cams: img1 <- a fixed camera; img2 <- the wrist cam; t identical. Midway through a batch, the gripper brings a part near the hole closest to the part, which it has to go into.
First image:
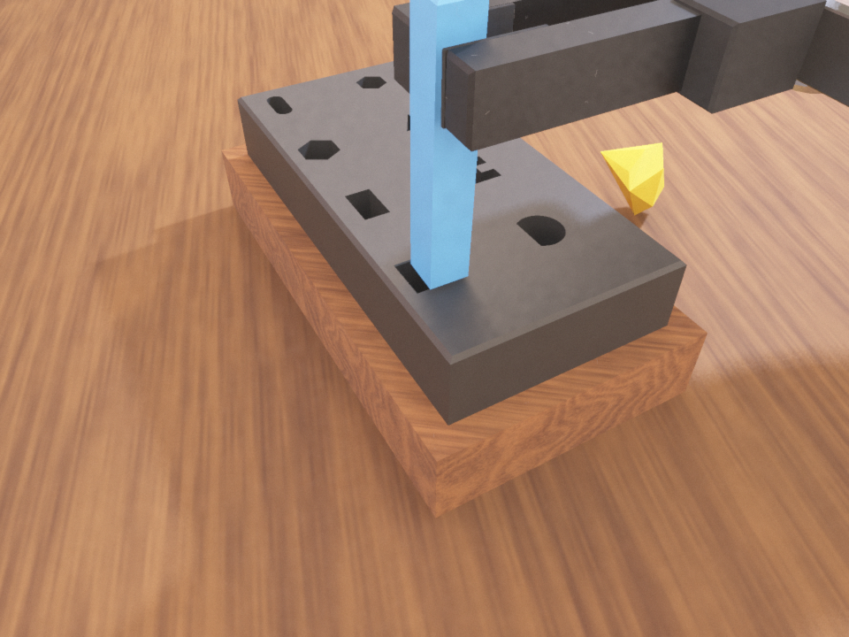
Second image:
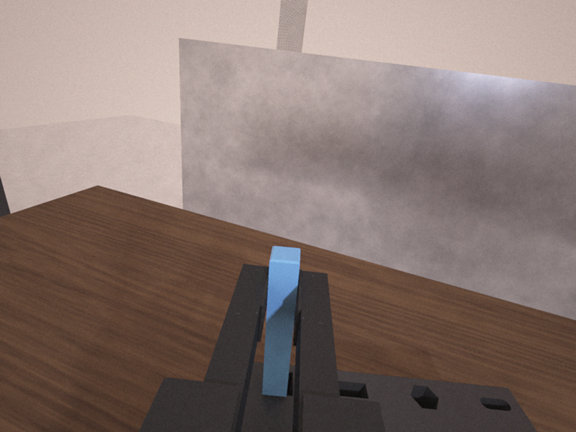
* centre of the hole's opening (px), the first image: (426, 271)
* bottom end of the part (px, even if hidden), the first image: (439, 271)
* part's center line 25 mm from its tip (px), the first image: (441, 207)
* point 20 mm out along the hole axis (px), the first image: (426, 219)
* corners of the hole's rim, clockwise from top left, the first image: (395, 265), (435, 251), (459, 277), (417, 292)
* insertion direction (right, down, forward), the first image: [0.00, 0.73, 0.69]
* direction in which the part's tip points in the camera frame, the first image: [-0.01, 0.69, 0.72]
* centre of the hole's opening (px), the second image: (279, 382)
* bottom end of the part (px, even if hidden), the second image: (275, 385)
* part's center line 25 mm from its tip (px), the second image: (277, 353)
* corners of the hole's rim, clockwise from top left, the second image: (268, 369), (292, 372), (292, 395), (266, 392)
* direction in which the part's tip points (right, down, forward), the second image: [-0.07, 0.91, 0.41]
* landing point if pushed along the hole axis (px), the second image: (275, 386)
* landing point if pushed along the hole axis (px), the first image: (439, 273)
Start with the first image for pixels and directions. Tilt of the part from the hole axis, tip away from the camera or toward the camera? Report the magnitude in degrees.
3° away
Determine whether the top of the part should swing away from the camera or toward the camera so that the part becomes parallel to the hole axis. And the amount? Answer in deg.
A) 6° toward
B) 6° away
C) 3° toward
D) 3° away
D
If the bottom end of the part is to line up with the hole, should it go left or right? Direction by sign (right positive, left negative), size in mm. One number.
-3.9
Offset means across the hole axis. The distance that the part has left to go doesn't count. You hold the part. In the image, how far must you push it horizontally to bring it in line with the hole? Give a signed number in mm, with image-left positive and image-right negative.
+3.9 mm
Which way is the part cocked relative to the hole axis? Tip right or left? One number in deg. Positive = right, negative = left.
-1
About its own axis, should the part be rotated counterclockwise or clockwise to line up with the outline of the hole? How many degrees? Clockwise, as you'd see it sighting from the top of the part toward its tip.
2° counterclockwise
